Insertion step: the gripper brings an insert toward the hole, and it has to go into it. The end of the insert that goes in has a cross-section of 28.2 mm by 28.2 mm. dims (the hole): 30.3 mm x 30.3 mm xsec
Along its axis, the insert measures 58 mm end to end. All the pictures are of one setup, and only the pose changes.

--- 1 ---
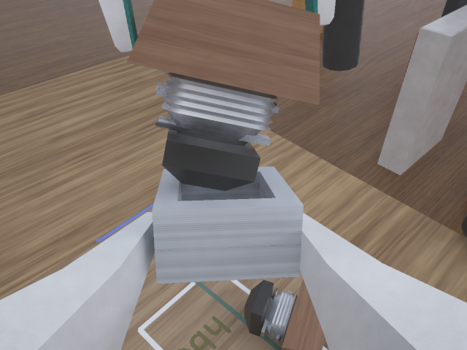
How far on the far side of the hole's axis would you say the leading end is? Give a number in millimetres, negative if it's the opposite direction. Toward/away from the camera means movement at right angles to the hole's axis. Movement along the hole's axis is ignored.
-0.9

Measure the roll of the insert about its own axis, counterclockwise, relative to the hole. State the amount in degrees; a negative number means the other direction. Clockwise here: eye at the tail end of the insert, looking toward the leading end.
1.2

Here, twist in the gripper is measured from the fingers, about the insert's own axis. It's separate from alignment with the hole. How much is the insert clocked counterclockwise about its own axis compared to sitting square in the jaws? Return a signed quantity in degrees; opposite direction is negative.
0.7

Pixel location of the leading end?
(202, 180)

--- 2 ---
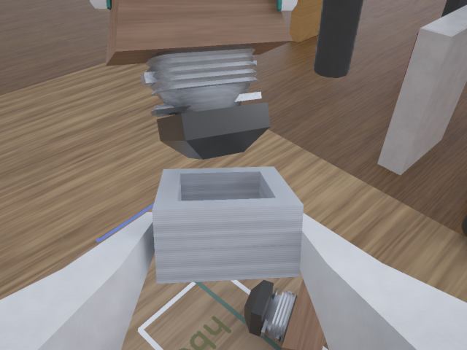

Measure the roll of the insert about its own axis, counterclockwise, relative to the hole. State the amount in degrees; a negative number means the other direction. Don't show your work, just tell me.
20.3

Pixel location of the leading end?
(215, 155)

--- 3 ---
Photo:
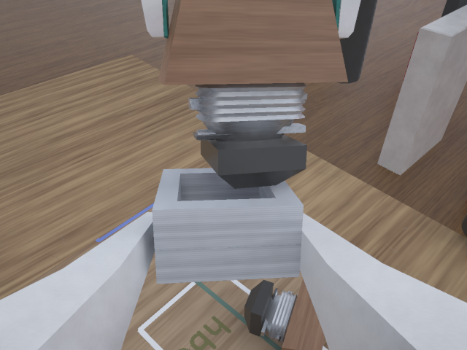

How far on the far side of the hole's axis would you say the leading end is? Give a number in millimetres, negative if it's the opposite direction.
1.3

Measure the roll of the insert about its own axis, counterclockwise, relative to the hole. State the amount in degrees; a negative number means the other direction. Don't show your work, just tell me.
9.5

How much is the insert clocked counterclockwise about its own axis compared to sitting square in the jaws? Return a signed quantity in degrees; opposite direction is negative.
9.5

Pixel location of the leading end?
(249, 180)

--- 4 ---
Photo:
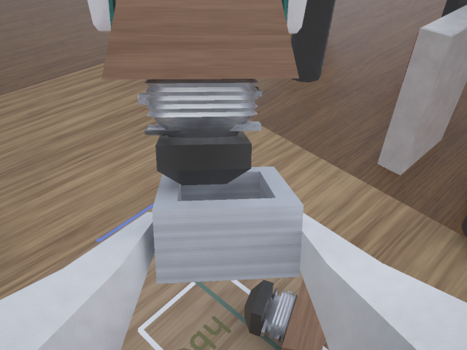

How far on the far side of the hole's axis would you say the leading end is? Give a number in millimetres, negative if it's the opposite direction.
-0.2

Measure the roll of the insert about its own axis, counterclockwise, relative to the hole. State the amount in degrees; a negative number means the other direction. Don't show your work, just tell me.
0.0

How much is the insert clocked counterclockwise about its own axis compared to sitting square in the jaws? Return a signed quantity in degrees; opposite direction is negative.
-4.9

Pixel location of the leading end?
(203, 178)

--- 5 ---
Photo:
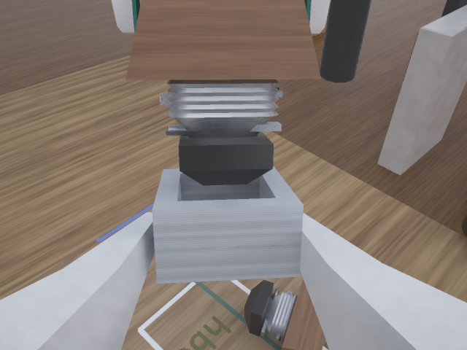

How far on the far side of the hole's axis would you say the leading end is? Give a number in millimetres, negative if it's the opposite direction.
0.0

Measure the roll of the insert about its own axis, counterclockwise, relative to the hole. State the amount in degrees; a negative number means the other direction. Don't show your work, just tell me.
0.0

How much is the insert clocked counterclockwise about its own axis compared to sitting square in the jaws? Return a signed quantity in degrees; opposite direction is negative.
0.0

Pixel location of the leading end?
(223, 178)

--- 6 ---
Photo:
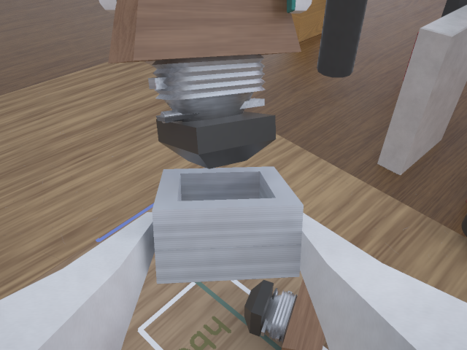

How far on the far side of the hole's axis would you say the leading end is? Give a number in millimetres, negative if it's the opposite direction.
-0.4

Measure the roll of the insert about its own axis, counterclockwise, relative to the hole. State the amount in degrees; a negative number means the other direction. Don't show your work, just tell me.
28.0

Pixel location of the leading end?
(216, 160)

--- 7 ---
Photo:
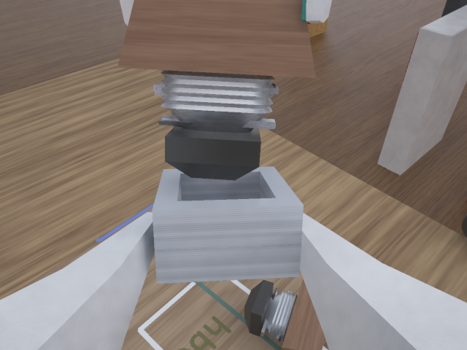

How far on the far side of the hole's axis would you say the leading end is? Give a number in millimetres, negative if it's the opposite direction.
-0.2

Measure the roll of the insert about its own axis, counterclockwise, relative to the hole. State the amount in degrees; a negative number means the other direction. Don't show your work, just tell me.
-7.5

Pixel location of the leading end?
(214, 172)

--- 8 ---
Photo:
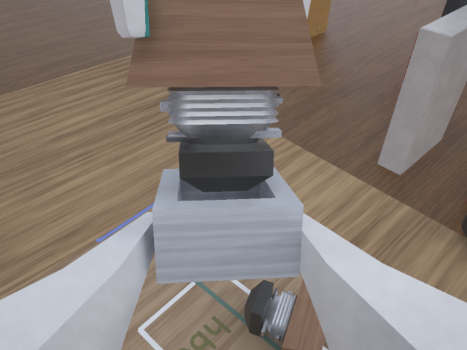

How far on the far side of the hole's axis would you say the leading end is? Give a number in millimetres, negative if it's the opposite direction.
-0.8

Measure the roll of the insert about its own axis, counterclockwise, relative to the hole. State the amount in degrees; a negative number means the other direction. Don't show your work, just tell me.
0.0

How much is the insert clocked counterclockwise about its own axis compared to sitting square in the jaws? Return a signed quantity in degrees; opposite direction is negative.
-28.3

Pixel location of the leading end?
(223, 184)
